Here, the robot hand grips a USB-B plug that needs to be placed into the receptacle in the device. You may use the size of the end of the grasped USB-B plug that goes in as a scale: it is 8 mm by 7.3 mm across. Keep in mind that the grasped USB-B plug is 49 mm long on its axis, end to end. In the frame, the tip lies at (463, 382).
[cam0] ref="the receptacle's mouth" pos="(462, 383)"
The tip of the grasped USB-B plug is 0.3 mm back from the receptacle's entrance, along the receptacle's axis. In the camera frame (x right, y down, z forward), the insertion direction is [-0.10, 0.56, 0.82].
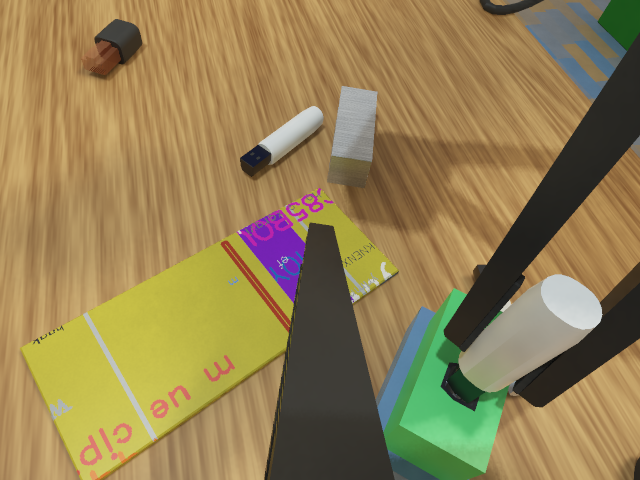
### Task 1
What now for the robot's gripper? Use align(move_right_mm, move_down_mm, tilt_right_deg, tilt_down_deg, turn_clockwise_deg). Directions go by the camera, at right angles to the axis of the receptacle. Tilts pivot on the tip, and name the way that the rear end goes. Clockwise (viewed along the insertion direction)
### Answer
align(-0.1, 0.2, 0, -1, -14)
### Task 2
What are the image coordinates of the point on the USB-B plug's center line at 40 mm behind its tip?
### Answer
(542, 322)
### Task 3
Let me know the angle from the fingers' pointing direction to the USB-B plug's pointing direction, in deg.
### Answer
28°
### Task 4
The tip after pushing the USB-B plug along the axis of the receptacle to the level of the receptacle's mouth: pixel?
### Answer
(462, 382)
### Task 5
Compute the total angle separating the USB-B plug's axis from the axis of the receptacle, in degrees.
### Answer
1°
